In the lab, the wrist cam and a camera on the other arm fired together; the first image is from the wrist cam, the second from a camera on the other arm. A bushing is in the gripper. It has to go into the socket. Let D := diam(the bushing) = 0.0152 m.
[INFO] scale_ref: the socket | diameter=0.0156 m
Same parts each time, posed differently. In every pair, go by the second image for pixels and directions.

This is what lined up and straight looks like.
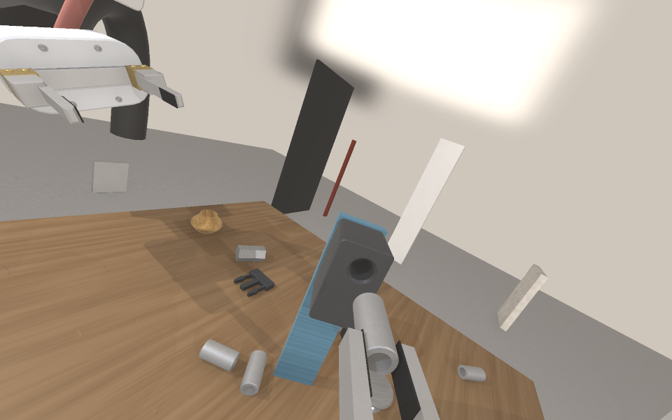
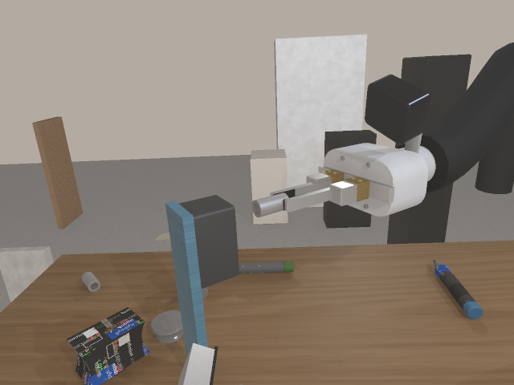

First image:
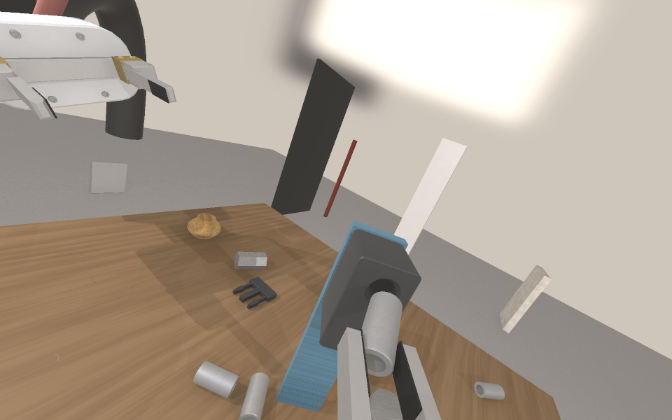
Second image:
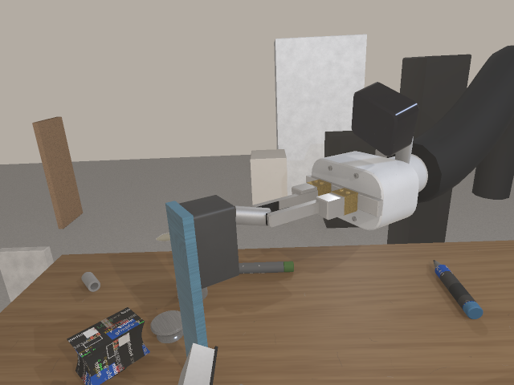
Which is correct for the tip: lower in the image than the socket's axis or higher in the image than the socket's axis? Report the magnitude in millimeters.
0 mm

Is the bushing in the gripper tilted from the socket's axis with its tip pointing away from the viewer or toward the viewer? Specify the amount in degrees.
10.1° away
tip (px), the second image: [233, 214]
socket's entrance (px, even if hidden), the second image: [225, 217]
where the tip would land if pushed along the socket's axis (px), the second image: [225, 217]

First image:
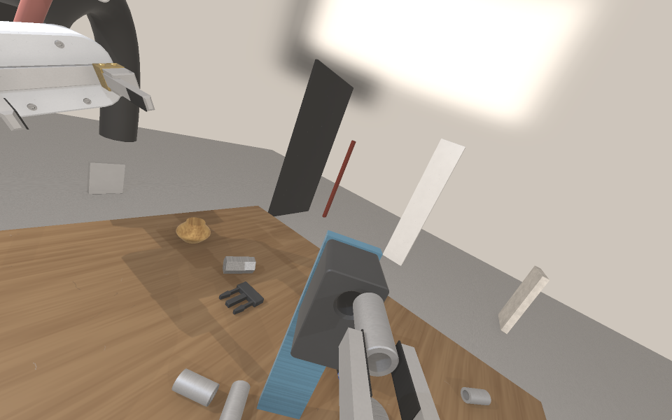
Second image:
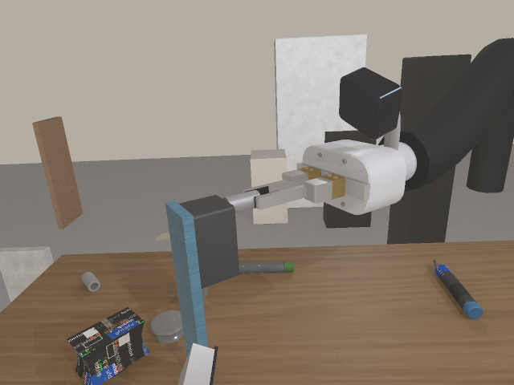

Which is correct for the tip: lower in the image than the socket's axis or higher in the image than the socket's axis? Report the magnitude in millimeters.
8 mm higher

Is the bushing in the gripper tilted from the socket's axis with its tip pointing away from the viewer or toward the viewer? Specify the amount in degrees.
0.0°
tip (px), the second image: [226, 206]
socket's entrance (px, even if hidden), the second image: [225, 217]
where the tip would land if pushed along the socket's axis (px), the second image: [221, 207]

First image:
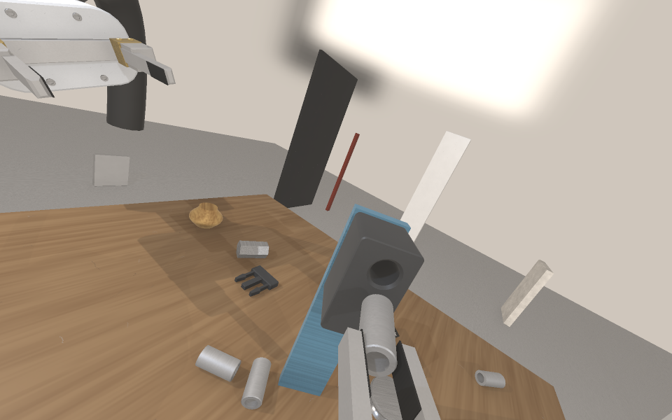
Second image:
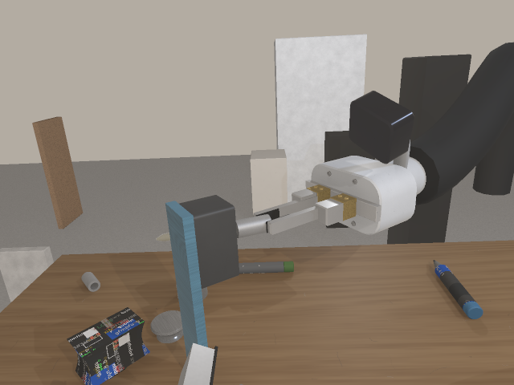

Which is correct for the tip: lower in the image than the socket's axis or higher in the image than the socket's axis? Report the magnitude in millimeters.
12 mm lower

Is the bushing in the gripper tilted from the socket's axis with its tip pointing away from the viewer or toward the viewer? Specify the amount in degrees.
9.0° away
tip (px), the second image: [235, 229]
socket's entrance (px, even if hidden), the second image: [225, 217]
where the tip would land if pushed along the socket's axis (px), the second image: [226, 232]
